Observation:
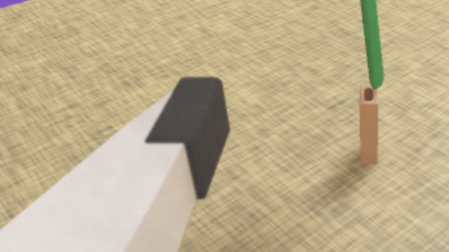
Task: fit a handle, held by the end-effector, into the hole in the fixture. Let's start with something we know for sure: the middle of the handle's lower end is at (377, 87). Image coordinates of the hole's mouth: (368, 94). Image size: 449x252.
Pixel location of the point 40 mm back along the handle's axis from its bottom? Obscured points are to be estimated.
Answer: (369, 14)
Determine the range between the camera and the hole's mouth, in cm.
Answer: 29.8 cm
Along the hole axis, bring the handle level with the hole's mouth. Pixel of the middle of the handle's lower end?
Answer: (377, 90)
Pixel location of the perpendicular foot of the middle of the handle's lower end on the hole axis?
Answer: (368, 91)
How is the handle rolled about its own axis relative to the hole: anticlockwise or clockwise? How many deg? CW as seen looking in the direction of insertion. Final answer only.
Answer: clockwise, 31.7 deg
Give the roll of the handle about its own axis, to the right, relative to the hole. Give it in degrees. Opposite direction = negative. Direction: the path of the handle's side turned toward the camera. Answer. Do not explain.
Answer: -31.7
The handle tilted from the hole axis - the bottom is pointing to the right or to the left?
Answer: right
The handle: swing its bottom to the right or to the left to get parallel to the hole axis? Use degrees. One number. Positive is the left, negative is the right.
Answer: 5.9
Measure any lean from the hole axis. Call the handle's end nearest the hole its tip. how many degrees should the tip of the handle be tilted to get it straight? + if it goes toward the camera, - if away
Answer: -11.7°
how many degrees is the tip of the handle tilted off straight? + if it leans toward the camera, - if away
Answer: +11.7°
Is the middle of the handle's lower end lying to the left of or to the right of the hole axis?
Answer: right
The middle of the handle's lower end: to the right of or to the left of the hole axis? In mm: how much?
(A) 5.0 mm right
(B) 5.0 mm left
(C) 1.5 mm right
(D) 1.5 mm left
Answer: A
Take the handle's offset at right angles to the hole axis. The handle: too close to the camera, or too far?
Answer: Too far
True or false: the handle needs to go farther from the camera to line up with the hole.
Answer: False
